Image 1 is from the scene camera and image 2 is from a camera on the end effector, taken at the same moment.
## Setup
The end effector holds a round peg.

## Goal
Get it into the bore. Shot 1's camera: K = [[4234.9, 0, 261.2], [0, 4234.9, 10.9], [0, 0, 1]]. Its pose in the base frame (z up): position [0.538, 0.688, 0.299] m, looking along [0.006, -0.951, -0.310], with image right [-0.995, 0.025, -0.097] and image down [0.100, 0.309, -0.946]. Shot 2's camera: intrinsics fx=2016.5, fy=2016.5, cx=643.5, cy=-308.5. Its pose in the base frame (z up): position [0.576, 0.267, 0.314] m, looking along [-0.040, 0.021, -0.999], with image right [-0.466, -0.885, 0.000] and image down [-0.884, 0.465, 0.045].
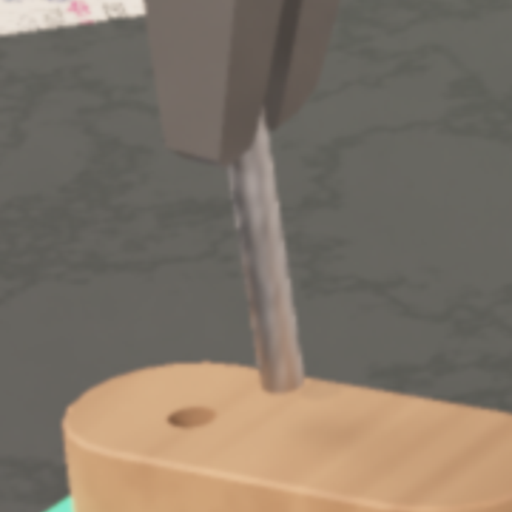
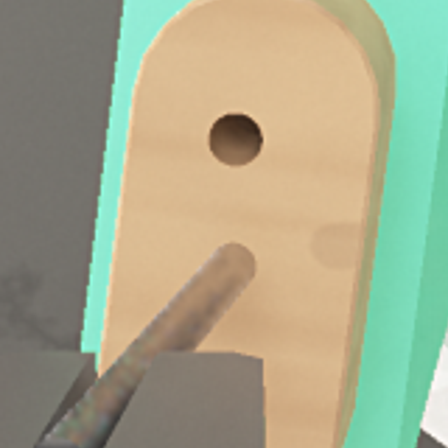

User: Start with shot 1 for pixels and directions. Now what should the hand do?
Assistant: Tilt the round peg's rear end 2.5° to the right and 3.3° further from the camera, pivoting on its tip. Move the round peg 9 mm to the left and 4 mm further from the camera. Then guide it straight in.

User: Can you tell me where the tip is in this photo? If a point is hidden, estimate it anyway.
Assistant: [283, 383]

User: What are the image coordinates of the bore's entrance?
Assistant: [191, 417]

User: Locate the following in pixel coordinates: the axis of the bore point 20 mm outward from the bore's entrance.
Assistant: [169, 219]

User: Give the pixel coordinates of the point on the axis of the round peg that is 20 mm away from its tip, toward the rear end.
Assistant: [253, 188]

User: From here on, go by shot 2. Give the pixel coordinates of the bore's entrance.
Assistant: [235, 139]

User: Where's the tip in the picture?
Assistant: [233, 266]

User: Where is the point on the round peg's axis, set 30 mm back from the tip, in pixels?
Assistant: [116, 402]

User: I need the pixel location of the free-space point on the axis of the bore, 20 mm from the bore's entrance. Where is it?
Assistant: [183, 208]

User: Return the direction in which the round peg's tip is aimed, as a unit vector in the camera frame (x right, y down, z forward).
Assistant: [0.07, -0.04, 1.00]

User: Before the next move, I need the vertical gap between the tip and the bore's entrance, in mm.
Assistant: 4 mm

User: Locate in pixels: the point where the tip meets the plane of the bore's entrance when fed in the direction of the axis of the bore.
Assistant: [242, 250]

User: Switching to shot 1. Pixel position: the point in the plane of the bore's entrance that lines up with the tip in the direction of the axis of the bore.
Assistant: [287, 425]

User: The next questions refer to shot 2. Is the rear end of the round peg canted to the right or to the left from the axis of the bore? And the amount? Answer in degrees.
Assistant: Left, 4.1°

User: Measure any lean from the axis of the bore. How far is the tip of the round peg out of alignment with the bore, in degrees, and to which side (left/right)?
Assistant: 4.1 degrees, right
